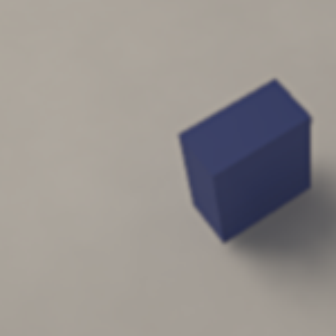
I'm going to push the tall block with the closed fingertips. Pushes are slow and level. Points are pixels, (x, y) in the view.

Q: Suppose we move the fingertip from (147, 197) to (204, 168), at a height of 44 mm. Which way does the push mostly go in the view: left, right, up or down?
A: right

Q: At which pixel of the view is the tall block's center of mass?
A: (249, 163)

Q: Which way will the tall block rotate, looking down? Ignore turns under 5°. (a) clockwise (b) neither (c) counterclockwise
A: b
